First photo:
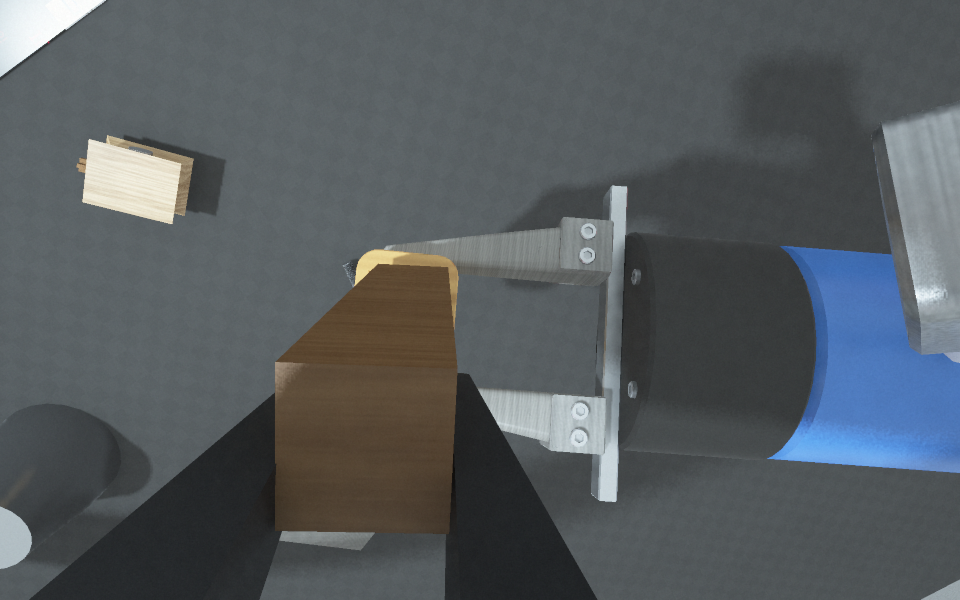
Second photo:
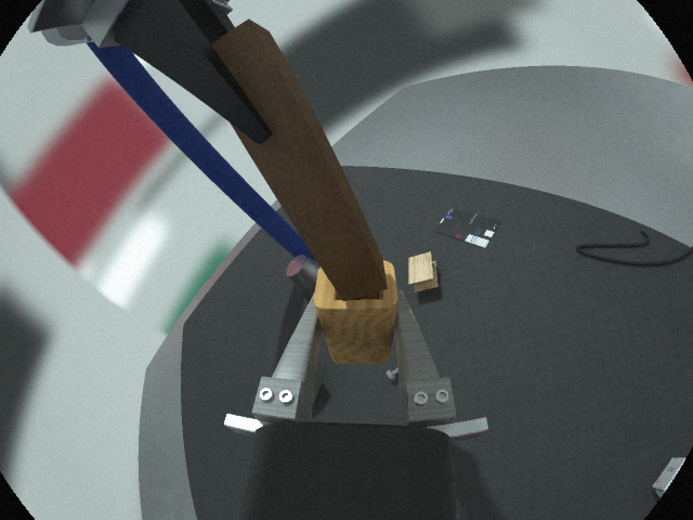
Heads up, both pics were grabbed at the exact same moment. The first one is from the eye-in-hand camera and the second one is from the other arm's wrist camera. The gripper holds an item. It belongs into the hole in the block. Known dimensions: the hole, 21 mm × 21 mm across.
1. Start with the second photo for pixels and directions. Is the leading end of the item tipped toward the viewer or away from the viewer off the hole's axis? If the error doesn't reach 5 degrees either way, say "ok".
ok
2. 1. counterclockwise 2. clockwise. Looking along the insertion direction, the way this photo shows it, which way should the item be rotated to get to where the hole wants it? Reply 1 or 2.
2
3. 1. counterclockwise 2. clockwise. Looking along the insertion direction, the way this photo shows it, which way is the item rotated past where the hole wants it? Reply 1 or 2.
1
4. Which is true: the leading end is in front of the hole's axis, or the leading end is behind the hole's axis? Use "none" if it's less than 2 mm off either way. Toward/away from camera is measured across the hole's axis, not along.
In front
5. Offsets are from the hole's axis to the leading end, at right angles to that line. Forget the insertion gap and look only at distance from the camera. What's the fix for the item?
Move it away from the camera.
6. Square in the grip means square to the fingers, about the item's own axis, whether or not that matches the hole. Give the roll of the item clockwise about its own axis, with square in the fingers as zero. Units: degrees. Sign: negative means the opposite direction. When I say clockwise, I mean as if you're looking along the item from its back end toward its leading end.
-3
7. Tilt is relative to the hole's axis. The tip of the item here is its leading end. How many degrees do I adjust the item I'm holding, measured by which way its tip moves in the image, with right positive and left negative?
-18°
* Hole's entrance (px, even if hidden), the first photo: x=402, y=310
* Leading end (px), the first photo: x=411, y=299
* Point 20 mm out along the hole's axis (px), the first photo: x=402, y=300
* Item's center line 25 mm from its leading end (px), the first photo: x=407, y=315
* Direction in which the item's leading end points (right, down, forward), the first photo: [-0.06, -0.16, 0.98]
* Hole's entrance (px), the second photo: x=358, y=281
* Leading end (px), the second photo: x=364, y=279
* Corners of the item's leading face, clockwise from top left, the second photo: x=344, y=270, x=382, y=258, x=387, y=289, x=343, y=301
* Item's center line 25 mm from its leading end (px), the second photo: x=342, y=237
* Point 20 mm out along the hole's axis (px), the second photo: x=356, y=249
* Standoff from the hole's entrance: 4 mm
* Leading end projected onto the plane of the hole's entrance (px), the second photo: x=364, y=285
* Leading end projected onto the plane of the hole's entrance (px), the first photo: x=411, y=301
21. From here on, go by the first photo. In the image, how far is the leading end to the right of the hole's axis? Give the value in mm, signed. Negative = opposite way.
3
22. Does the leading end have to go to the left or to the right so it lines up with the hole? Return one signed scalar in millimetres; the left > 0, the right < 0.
3
